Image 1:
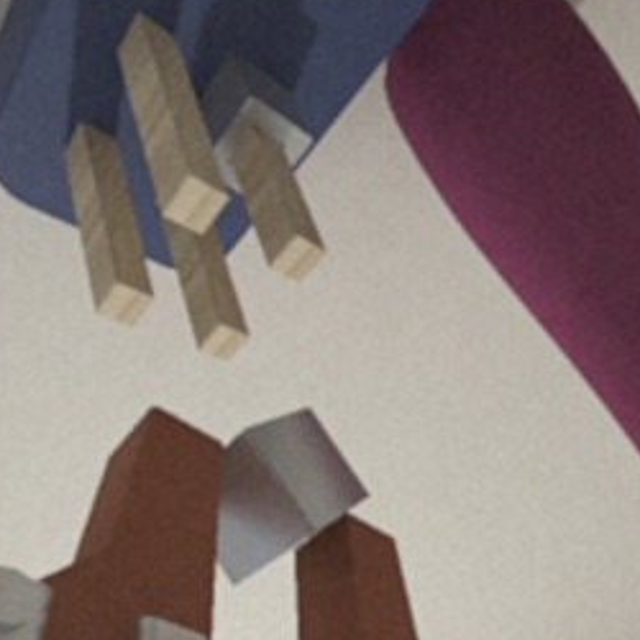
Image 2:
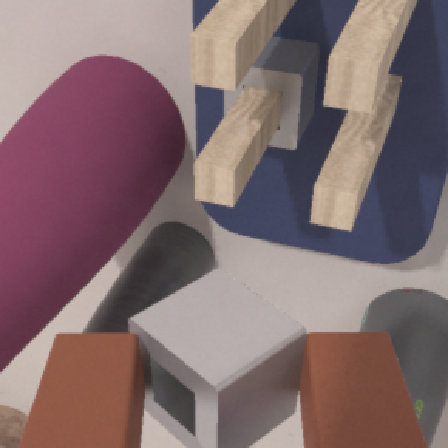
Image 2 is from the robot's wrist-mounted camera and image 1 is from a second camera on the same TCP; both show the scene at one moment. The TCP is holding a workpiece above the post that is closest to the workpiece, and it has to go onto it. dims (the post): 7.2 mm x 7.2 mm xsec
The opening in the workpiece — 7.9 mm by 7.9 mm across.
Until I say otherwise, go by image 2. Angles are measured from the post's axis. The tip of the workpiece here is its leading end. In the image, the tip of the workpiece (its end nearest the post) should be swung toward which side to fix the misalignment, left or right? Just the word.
left
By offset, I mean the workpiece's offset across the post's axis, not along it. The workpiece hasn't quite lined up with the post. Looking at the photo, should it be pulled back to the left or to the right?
It should be pulled back to the right.
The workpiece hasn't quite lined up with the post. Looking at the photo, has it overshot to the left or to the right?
It has overshot to the left.
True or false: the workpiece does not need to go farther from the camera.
False
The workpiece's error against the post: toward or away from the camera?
Toward
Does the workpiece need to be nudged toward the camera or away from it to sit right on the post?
Away from it
